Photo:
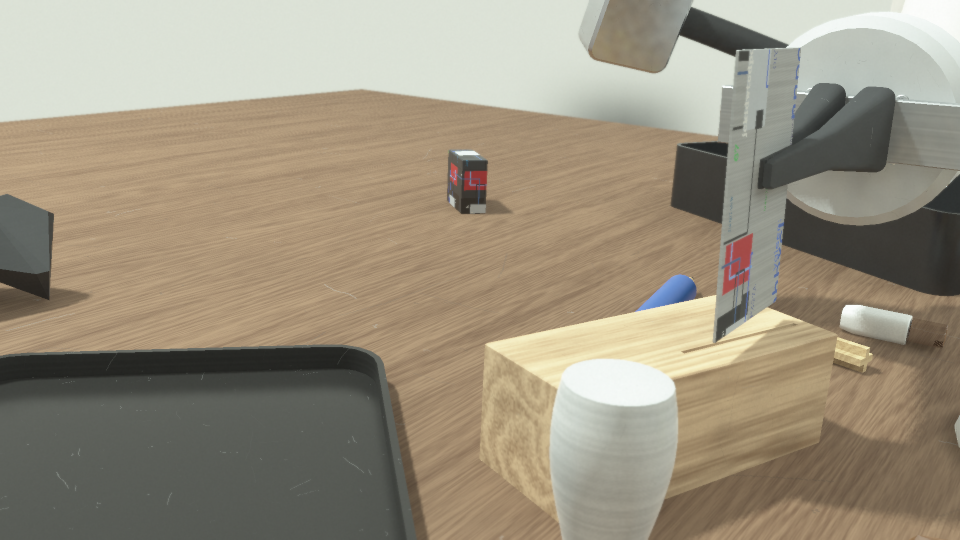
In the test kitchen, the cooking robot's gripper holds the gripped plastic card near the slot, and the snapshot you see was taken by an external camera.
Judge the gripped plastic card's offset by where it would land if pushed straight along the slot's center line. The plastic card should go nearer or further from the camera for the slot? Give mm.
Further, 2 mm.
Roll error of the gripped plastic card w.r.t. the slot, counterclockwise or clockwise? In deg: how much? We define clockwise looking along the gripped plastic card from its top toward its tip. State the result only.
Counterclockwise, 20.2 deg
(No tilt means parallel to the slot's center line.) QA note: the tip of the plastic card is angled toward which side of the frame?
Right
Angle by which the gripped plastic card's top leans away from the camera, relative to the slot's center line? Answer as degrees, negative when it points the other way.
1.5
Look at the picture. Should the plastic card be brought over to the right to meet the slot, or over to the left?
left
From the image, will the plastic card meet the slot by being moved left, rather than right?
Yes
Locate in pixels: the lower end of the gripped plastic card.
(746, 320)
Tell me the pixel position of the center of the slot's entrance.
(741, 337)
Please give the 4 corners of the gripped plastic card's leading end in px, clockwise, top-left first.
(714, 341), (772, 302), (774, 302), (717, 342)
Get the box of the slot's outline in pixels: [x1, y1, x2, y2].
[681, 323, 796, 353]
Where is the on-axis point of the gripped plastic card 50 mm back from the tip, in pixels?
(760, 167)
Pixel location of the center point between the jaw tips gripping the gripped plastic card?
(756, 173)
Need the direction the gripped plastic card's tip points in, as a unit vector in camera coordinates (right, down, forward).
[-0.01, 0.96, 0.26]
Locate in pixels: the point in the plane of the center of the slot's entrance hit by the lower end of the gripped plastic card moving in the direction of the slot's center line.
(743, 339)
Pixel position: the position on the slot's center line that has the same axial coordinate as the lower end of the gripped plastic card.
(744, 318)
